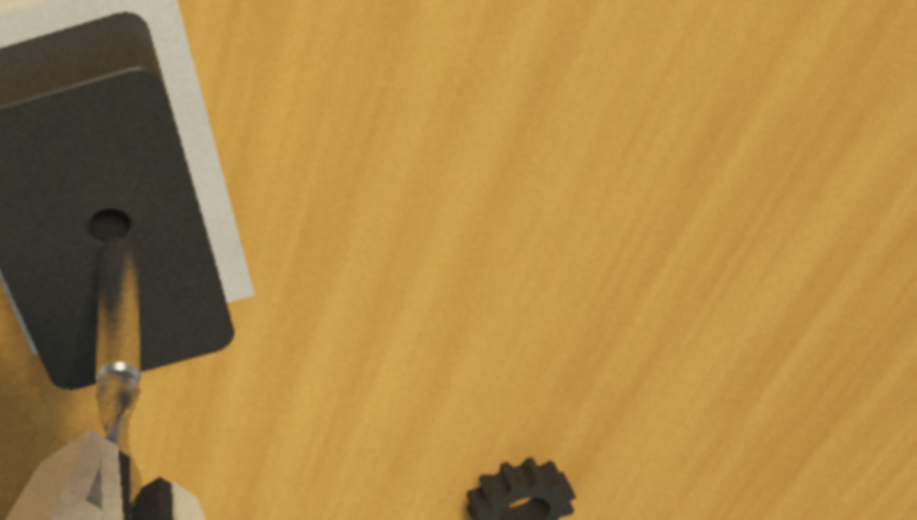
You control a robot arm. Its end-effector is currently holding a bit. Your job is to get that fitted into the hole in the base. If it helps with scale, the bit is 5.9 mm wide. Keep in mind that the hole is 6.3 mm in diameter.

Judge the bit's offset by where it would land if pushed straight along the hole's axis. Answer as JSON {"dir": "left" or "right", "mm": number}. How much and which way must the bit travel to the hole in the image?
{"dir": "left", "mm": 1}

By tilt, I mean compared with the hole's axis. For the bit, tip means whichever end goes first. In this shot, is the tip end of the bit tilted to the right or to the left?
It's tilted to the right.

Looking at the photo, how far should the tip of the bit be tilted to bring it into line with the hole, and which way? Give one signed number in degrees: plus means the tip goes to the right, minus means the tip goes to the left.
-6°

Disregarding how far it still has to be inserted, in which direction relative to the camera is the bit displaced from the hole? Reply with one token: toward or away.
away

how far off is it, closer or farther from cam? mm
farther, 3 mm

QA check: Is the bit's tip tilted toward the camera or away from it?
The tip is tilted 2° toward the camera.

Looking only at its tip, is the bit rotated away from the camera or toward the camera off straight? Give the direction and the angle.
Toward the camera, 2°

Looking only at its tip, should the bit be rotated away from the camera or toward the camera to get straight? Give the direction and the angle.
Away from the camera, 2°
